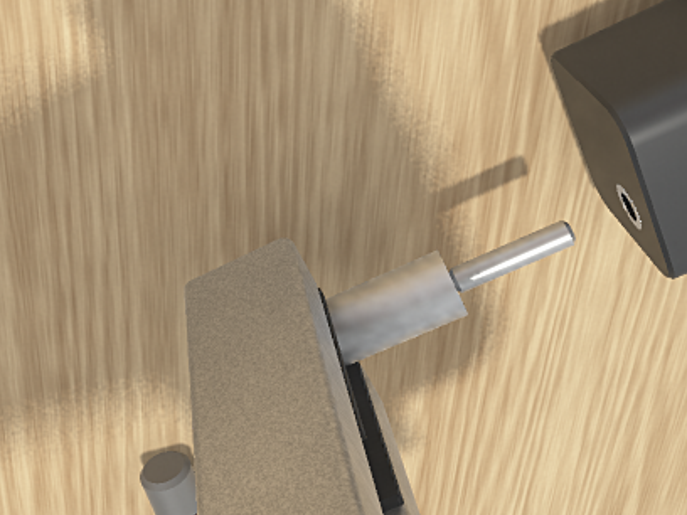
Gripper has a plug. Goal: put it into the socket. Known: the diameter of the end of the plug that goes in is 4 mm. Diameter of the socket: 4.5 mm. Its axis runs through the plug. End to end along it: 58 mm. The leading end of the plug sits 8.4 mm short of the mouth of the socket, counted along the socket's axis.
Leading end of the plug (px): [571, 231]
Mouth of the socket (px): [629, 206]
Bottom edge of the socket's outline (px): [636, 221]
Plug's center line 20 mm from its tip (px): [440, 287]
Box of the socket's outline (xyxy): [621, 192, 636, 221]
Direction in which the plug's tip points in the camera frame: [0.88, -0.42, -0.22]
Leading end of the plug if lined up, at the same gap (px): [571, 231]
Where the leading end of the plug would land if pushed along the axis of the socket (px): [629, 206]
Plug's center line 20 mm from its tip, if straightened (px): [439, 286]
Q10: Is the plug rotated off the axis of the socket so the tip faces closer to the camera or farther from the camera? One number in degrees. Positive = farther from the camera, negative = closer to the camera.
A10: 0
